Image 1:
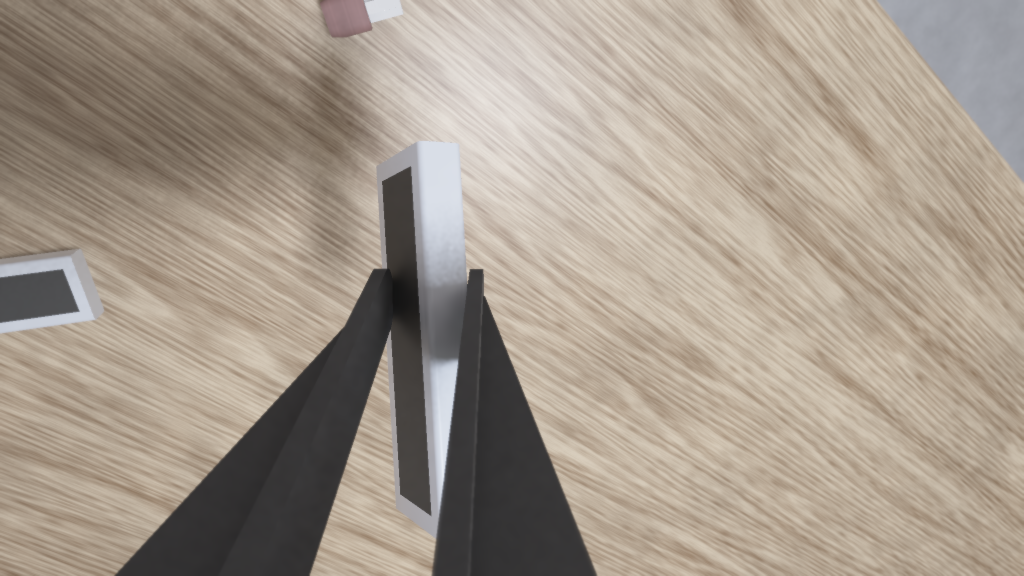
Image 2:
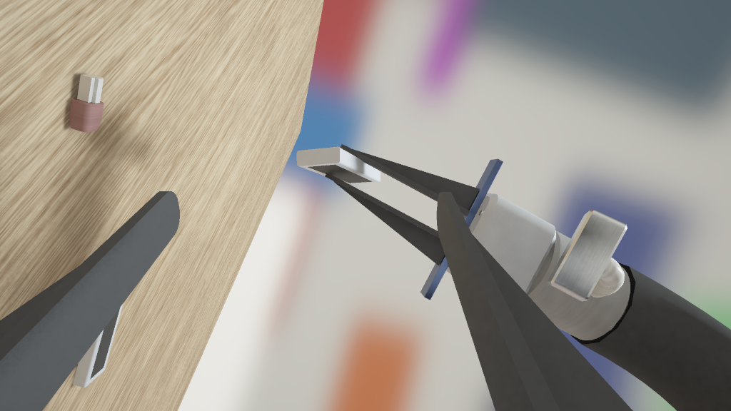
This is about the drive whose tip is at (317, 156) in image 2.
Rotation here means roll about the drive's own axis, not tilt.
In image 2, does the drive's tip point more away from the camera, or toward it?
Toward

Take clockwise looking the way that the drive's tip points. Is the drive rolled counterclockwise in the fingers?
No
